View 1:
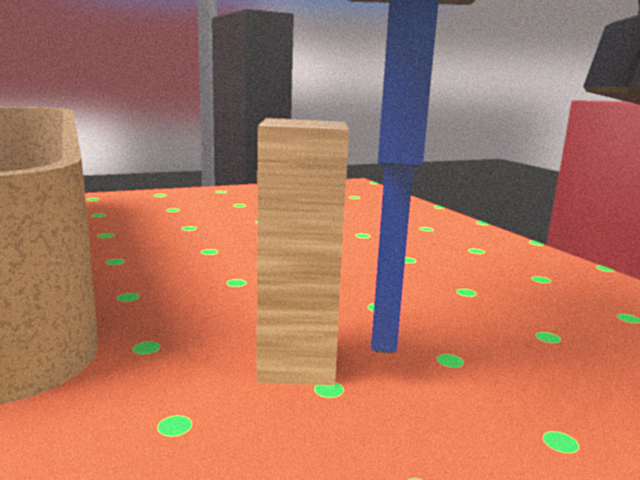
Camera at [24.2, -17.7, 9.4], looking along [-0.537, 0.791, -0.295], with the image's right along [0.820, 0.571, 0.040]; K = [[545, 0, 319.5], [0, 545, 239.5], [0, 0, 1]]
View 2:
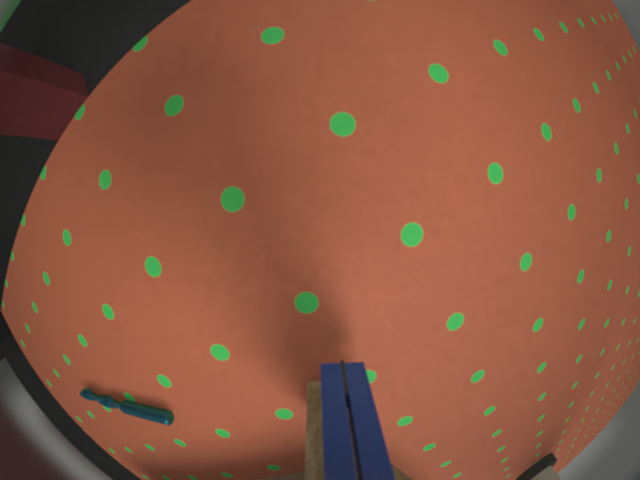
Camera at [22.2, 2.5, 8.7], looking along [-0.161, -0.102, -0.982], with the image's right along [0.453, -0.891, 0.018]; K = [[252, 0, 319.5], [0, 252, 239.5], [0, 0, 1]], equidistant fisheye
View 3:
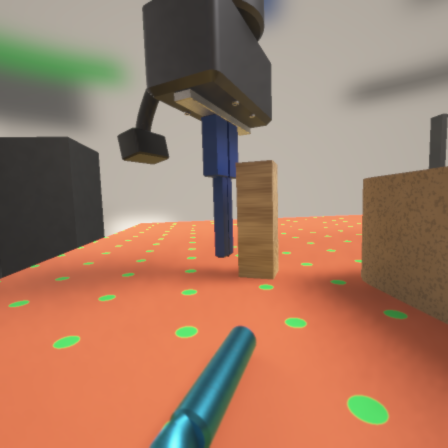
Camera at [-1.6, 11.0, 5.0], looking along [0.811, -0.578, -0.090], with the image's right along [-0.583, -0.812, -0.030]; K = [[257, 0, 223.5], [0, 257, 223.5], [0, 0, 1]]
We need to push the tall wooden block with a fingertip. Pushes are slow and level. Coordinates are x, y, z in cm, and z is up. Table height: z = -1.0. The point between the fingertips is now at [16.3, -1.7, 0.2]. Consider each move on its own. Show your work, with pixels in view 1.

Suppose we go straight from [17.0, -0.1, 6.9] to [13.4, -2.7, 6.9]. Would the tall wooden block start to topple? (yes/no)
Center of mass: [300, 252]
Path: [440, 155] to [308, 150]
The push is 7.9 cm up, and the edge of the base is 1.4 cm past the center of mass.
Tipping takes table friction over about 0.2, and most tables have more.
Answer: yes

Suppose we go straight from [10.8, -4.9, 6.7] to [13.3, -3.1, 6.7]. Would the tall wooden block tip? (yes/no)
Center of mass: [300, 252]
Path: [206, 154] to [298, 158]
The push is 7.7 cm up, and the edge of the base is 1.4 cm past the center of mass.
Tipping takes table friction over about 0.2, and most tables have more.
Answer: yes
